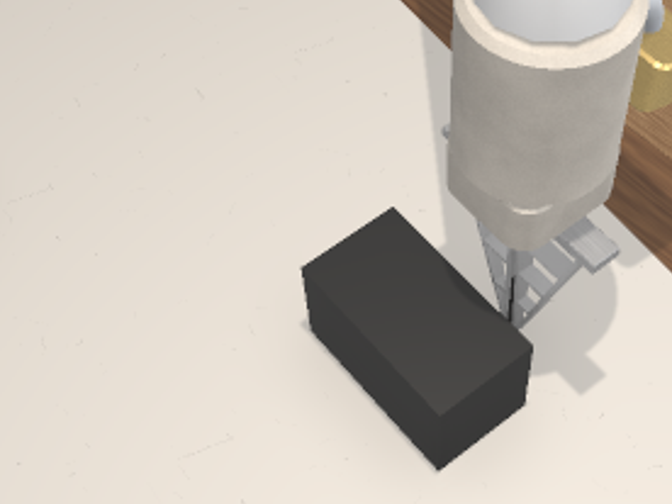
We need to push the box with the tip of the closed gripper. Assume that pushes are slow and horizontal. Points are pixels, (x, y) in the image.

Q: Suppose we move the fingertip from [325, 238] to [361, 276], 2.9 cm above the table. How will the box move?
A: It slides along with almost no turn.
